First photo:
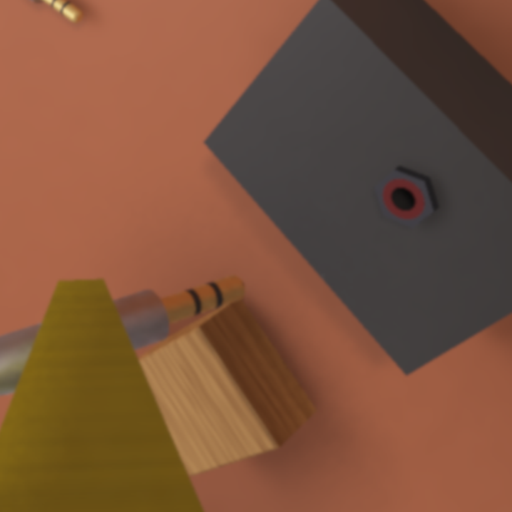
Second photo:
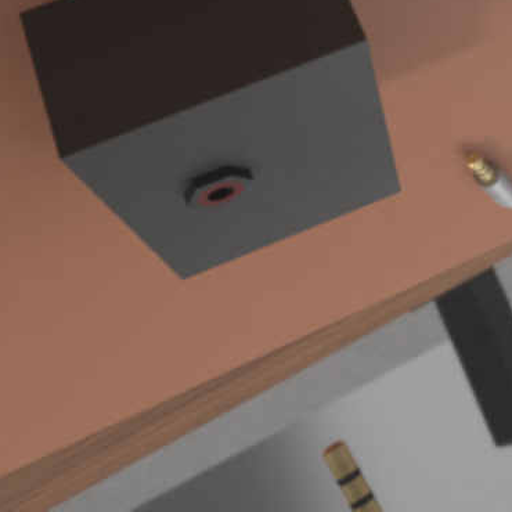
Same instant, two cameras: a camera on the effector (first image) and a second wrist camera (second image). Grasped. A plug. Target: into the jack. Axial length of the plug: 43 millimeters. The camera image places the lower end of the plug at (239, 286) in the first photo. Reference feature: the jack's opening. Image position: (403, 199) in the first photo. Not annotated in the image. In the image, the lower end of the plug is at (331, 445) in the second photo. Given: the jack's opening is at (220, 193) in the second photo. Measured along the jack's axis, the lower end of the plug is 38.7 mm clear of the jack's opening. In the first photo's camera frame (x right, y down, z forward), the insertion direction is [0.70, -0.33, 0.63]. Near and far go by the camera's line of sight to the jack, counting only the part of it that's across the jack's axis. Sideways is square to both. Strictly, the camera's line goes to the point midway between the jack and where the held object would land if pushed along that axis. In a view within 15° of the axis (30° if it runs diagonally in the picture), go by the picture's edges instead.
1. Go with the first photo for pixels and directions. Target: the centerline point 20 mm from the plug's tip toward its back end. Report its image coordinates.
(115, 327)

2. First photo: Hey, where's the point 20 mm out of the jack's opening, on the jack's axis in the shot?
(341, 247)

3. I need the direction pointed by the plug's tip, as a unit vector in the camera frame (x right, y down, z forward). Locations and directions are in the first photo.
[0.88, -0.20, 0.43]

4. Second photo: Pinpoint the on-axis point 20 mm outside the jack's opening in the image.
(264, 318)

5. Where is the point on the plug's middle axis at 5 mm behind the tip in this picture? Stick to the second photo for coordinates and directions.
(350, 478)

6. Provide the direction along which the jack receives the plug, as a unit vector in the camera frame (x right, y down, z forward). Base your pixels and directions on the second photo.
[-0.38, -0.83, 0.40]

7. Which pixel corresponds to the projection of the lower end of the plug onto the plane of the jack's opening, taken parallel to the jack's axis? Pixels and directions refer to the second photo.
(243, 197)

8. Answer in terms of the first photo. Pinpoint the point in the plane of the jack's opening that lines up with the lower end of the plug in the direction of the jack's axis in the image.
(375, 187)

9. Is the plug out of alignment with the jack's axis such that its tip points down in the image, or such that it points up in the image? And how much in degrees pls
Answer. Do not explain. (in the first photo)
15° down

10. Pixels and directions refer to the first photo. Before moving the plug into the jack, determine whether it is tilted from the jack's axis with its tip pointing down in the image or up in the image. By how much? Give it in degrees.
15° down

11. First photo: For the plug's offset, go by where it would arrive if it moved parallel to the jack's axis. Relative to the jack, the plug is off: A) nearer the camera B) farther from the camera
B

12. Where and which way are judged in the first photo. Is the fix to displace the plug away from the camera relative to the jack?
No

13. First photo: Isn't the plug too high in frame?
Yes

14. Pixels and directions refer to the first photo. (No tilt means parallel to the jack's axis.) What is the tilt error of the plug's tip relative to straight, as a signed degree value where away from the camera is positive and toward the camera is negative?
-9°

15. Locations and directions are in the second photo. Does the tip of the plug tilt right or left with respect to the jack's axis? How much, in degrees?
9° left

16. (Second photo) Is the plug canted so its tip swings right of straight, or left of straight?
Left

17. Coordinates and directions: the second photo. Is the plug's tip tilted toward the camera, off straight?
Yes.

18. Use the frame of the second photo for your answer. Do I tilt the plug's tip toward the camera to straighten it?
No.
